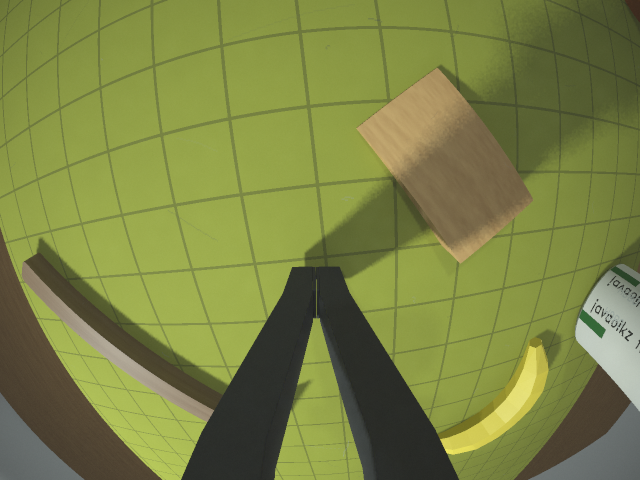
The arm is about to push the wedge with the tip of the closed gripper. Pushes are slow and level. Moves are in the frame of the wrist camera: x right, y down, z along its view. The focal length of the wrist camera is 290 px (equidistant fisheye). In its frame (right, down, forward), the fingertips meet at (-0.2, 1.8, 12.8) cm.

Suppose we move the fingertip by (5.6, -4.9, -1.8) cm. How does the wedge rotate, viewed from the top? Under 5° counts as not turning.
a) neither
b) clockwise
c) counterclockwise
b

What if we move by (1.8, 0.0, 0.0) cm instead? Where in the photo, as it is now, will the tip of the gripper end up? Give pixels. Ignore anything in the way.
(355, 279)
